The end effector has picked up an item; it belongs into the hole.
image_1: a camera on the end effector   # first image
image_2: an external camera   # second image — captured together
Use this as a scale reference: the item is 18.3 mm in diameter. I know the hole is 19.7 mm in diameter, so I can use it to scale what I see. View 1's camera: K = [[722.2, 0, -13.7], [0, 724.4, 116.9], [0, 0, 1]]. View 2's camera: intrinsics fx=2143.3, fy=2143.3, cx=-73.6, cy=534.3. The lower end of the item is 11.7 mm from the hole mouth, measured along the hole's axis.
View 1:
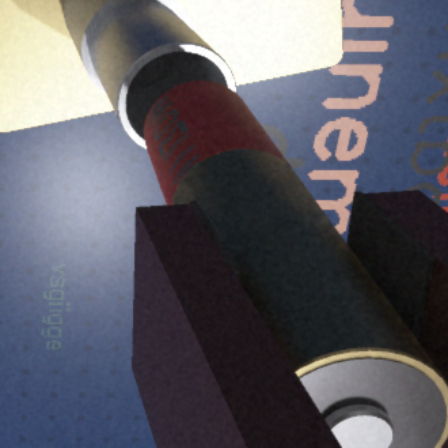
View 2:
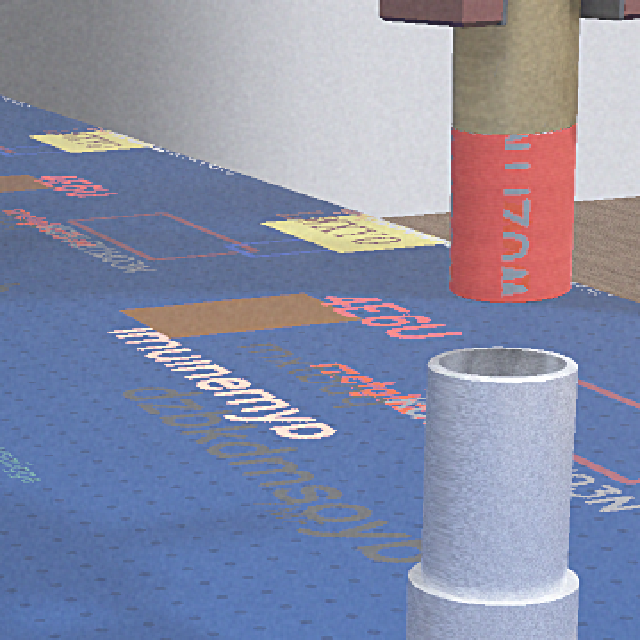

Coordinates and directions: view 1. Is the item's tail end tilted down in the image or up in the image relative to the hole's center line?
Down

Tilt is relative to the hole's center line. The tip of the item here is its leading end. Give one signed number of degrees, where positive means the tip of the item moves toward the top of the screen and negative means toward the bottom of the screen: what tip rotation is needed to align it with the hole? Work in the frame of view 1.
-3

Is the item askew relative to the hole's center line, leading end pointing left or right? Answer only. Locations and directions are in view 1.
Right

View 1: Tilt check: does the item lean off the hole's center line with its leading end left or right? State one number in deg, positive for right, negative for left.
+3

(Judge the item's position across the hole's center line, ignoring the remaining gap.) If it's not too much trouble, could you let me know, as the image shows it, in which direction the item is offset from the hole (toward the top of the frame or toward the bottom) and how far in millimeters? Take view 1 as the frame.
Toward the bottom of the frame, 1 mm

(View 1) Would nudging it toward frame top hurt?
No
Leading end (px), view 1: [196, 128]
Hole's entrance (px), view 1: [177, 101]
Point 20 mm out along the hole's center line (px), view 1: [208, 144]
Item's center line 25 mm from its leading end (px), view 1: [235, 203]
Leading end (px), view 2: [510, 289]
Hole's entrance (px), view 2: [502, 362]
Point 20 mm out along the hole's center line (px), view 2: [507, 236]
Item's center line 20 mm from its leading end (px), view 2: [512, 161]
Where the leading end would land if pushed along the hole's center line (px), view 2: [506, 363]
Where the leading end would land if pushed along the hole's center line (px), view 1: [178, 104]
